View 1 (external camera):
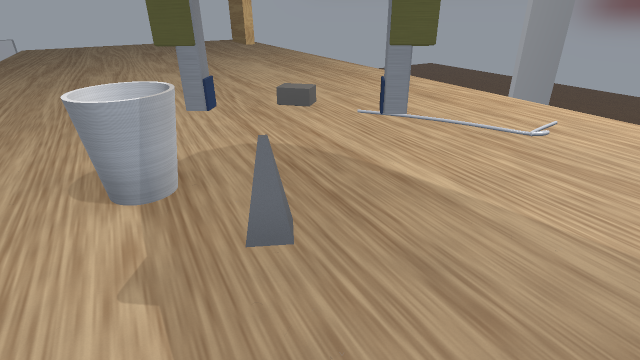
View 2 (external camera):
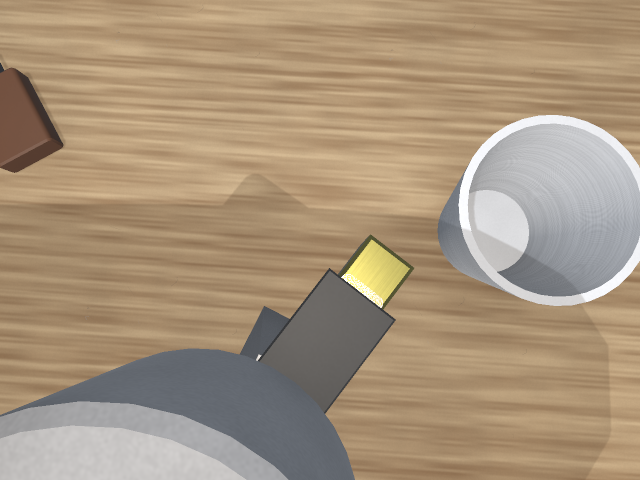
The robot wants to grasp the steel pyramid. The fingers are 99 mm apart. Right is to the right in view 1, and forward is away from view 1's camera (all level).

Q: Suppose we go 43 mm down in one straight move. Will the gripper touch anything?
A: No.
